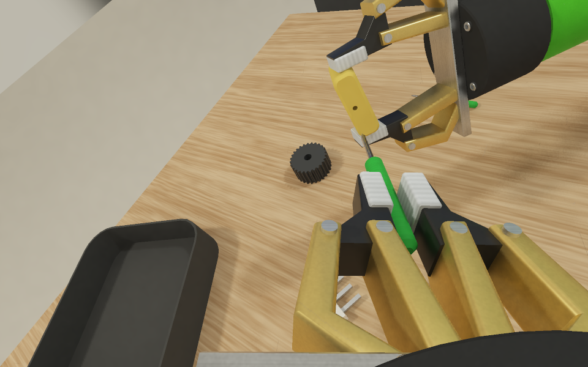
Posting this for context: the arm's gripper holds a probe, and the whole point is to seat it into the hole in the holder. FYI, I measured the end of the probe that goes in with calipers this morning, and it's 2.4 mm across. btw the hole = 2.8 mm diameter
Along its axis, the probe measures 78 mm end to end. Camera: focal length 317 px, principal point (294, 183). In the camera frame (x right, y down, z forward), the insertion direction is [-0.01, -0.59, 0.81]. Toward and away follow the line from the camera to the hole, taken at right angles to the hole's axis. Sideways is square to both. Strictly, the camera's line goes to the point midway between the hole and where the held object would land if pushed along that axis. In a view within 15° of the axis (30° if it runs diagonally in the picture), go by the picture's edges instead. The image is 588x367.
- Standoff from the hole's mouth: 29.3 mm
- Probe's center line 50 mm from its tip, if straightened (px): (386, 195)
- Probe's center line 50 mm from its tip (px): (385, 195)
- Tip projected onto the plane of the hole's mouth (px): (353, 110)
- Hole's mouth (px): (355, 108)
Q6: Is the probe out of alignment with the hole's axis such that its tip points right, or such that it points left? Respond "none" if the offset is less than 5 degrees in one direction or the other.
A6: none
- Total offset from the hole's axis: 1.7 mm
